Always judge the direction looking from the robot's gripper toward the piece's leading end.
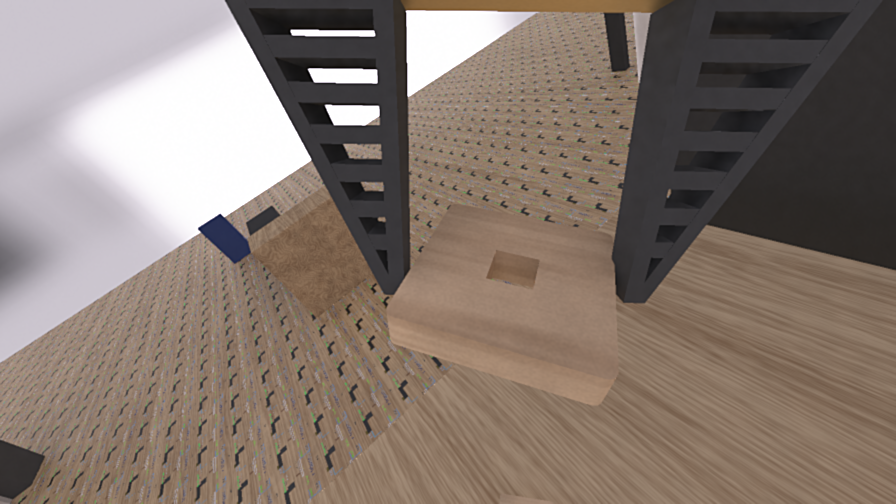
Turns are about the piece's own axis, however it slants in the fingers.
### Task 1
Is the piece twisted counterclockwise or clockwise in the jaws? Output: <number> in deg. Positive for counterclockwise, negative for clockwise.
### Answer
-16
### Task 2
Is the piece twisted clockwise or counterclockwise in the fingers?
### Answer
Clockwise
